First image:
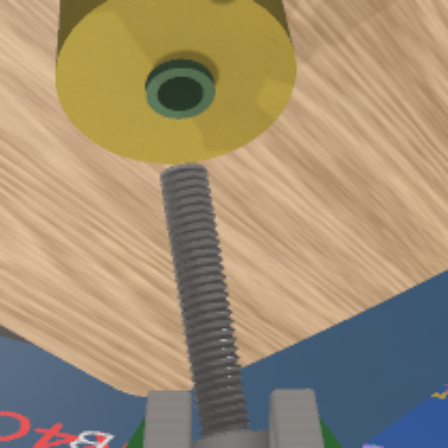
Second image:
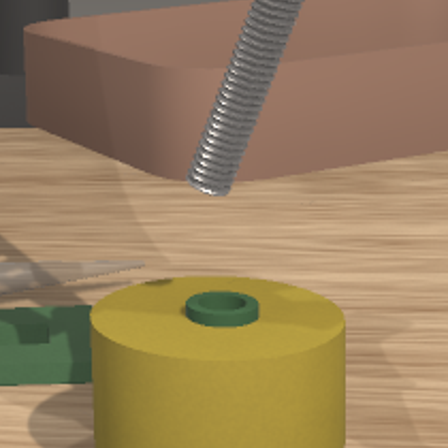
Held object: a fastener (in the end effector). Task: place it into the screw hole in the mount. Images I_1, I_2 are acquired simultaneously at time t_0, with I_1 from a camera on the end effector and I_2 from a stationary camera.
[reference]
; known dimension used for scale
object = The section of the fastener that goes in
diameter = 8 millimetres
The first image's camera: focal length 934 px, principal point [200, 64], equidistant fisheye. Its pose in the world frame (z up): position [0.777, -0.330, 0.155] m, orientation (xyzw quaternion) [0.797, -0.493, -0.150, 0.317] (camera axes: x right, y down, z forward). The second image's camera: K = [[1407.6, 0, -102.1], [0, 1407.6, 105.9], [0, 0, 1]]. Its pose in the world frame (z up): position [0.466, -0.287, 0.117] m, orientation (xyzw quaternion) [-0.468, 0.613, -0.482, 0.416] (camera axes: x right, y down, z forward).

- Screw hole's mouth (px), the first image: [180, 94]
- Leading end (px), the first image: [183, 172]
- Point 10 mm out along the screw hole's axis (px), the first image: [183, 134]
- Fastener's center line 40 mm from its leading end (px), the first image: [224, 422]
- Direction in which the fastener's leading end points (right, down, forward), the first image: [-0.15, -0.87, 0.46]
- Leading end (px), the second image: [207, 185]
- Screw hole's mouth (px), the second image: [222, 302]
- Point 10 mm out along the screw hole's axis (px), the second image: [221, 246]
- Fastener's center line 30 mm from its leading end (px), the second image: [268, 25]
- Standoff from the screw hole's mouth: 20.7 mm
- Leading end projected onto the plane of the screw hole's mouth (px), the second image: [209, 301]
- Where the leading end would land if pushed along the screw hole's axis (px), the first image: [176, 85]
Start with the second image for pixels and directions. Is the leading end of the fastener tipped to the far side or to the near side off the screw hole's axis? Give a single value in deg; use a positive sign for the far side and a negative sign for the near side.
+9
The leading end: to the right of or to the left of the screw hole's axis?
Left
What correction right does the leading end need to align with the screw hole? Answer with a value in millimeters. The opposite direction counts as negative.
+2.2
